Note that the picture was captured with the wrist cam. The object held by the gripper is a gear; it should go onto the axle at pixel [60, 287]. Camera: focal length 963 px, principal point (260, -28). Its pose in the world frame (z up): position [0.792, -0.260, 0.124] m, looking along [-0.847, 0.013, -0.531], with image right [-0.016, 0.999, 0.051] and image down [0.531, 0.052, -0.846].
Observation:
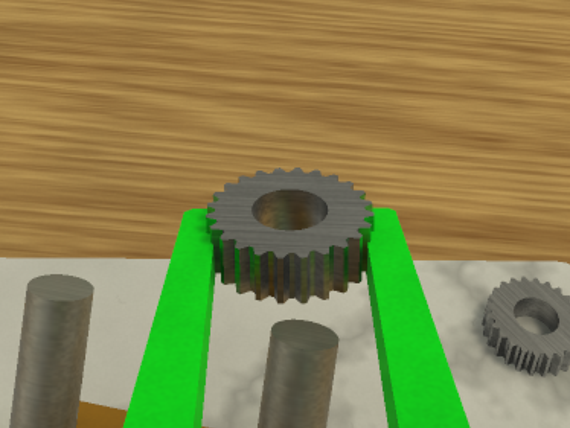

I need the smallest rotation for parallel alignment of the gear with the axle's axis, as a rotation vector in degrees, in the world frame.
[-8, -14, -3]
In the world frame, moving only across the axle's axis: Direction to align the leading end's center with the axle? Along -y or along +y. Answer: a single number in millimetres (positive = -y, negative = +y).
35.0
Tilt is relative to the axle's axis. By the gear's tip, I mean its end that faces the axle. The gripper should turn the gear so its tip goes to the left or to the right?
So the tip goes to the left.
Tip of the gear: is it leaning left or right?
Right.
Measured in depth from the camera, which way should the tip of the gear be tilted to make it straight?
Toward the camera
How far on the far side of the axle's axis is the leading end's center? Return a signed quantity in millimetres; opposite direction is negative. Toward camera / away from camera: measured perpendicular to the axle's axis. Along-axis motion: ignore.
-5.0
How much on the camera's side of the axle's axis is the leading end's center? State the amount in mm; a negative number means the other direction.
5.0
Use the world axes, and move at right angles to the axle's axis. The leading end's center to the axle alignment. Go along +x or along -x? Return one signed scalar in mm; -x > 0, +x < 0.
4.9
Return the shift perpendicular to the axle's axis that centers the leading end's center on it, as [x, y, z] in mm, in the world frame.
[-4.9, -35.0, 0.6]
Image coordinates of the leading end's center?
(290, 252)
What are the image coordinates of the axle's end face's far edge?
(66, 274)
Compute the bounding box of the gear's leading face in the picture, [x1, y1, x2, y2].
[216, 212, 363, 298]
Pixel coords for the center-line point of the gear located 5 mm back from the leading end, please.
(289, 224)
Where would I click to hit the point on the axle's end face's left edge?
(27, 283)
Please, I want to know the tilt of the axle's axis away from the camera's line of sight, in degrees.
68°
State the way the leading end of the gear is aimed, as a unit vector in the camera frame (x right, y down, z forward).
[0.02, 0.95, 0.30]
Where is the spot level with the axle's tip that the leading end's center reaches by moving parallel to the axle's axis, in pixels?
(279, 325)
